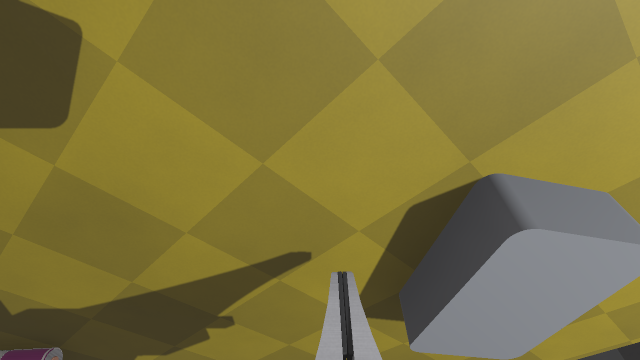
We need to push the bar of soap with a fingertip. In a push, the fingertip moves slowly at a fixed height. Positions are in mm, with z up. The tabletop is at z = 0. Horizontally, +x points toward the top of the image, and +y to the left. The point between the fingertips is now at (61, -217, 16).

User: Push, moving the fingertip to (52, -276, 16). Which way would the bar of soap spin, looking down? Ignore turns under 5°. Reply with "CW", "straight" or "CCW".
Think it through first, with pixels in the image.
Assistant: The push goes from (341, 275) to (490, 286).
In the image, it goes mostly right.
The center of mass is at (502, 280). Projected to the push's height, it's at (506, 288).
The push's line passes through the center of mass.
Pushing right, through the center of mass, slides it with almost no turn.
Answer: straight

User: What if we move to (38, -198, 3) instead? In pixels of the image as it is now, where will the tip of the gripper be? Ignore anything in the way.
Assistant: (295, 279)

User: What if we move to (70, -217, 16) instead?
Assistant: (342, 259)
